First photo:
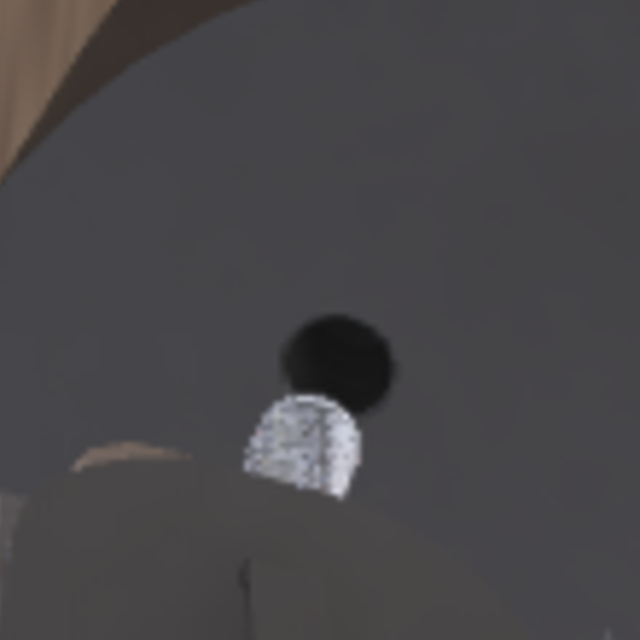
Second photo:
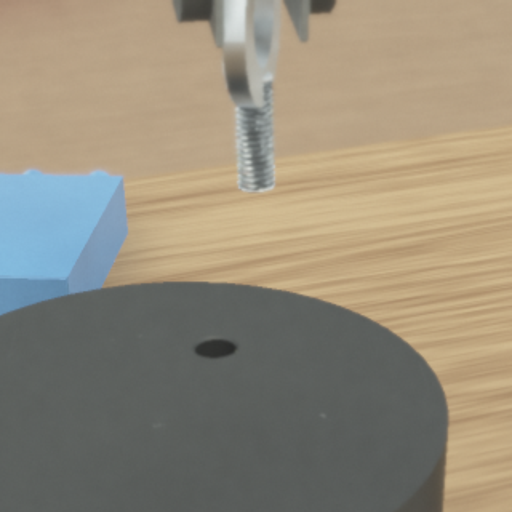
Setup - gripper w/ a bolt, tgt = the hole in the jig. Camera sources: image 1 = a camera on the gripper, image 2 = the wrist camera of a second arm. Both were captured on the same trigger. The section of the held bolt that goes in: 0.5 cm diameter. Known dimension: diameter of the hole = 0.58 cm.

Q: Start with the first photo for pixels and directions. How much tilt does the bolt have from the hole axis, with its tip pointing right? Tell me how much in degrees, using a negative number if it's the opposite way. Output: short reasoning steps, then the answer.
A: Tip at x=308, y=440
10 mm back along its center line: x=278, y=533
If it were straight, that would be at x=278, y=533
The difference has a component of 0.0 px left
At about 22.5 px/mm, that's 0.0 / 22.5 = 0.0 mm
Its tail end leans asin(0.0 / 10) = 0° that way
So: 0
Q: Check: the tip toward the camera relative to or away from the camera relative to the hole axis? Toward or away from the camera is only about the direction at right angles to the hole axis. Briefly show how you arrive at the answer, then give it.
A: The first photo: tip at x=308, y=440, hole at x=338, y=370
The second photo: tip at x=256, y=186, hole at x=215, y=346
Let g be the gap along the axis, d the offset away from the first photo's camera, and s the offset to the right in the first photo
s ≈ -0.3 mm
In the first photo it looks 3.6 mm out along the axis: 0.42 g + 0.91 d = 3.6
In the second photo it looks 20.6 mm out along the axis: 0.88 g - 0.07 d - 0.47 s = 20.6
Solving: g = 22.7 mm, d = -6.5 mm
So: Toward
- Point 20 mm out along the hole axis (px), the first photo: x=285, y=533
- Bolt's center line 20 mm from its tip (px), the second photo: x=252, y=30
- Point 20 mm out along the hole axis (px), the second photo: x=208, y=212
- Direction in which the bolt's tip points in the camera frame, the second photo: [0.02, 0.84, 0.54]
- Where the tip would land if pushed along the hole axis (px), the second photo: x=260, y=340
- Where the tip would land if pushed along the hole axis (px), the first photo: x=366, y=262
